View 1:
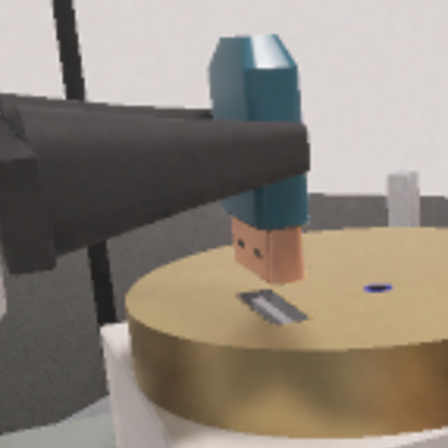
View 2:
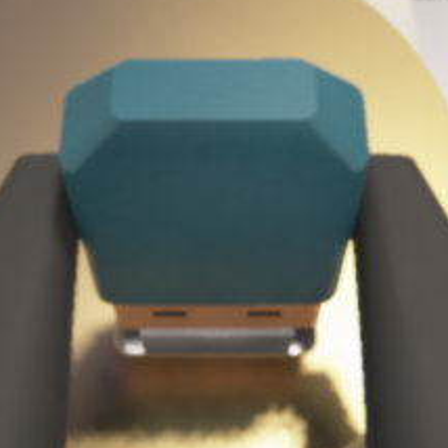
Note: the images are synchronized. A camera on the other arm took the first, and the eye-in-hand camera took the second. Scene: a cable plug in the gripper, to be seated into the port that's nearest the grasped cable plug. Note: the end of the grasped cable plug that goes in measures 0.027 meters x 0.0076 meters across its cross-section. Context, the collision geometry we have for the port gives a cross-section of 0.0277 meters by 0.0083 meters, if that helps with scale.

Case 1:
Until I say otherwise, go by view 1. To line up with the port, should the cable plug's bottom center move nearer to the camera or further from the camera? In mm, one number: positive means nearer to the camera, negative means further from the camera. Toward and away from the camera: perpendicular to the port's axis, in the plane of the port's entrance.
-0.1

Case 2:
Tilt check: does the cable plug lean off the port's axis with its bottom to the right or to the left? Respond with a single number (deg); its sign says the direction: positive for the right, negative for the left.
0

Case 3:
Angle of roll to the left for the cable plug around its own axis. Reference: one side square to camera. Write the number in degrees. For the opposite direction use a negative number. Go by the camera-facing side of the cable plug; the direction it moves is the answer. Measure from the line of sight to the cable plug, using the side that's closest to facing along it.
-17
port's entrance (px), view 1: (271, 306)
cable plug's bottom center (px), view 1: (268, 270)
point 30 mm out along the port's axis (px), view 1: (259, 166)
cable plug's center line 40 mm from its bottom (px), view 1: (251, 76)
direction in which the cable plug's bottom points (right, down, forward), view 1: [0.06, 0.96, 0.27]
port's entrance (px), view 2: (217, 326)
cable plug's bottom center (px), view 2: (217, 303)
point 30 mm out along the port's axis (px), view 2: (217, 225)
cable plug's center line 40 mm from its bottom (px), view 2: (214, 136)
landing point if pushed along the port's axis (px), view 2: (217, 326)
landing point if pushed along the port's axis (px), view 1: (271, 306)
